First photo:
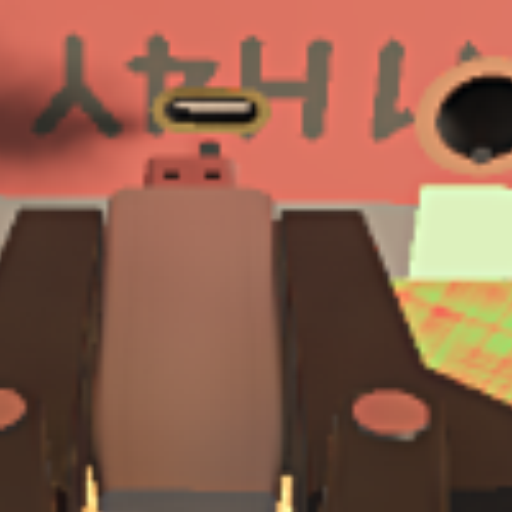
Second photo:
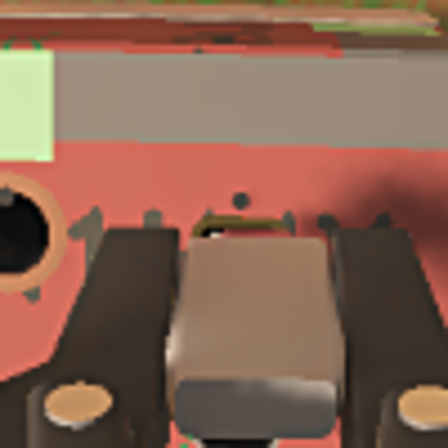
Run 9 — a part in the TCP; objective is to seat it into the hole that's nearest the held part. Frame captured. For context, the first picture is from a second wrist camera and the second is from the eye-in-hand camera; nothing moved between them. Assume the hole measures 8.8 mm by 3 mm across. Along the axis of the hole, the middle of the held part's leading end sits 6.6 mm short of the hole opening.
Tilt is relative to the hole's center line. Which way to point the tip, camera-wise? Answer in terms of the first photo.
Toward the camera.
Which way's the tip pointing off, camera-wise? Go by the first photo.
Away from the camera.
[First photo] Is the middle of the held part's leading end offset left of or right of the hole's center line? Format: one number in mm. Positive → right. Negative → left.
-1.8
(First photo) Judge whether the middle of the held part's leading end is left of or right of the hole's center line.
Left
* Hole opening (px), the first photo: [211, 110]
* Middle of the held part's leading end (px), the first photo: [191, 166]
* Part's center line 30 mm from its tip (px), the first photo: [189, 398]
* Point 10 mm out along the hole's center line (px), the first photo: [212, 176]
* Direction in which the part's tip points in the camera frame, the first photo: [0.00, -0.59, 0.81]
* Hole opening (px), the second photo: [240, 239]
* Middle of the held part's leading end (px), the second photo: [256, 241]
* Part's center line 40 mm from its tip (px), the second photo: [255, 401]
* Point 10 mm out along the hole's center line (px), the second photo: [238, 263]
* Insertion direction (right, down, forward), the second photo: [0.00, -0.24, 0.97]
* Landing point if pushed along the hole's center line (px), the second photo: [256, 226]
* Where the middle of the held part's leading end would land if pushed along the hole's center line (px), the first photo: [191, 123]
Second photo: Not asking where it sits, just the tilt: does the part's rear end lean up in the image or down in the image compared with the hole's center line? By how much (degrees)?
Down, 3°
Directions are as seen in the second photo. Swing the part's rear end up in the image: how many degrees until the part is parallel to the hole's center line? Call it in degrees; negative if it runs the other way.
3
